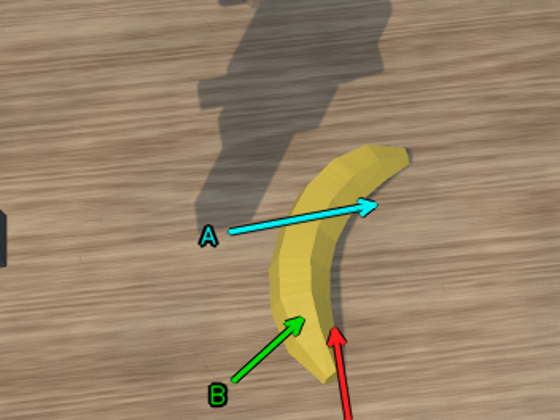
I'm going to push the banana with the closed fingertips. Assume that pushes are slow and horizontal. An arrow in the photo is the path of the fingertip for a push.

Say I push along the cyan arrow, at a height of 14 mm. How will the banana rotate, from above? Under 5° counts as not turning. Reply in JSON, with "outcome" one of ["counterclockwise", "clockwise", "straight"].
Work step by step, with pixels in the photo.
The push goes from (230, 231) to (373, 205).
In the photo, it goes mostly right.
The center of mass is at (322, 240).
The push's line passes above the center of mass.
Pushing right, above the center of mass, turns it clockwise.
Answer: {"outcome": "clockwise"}
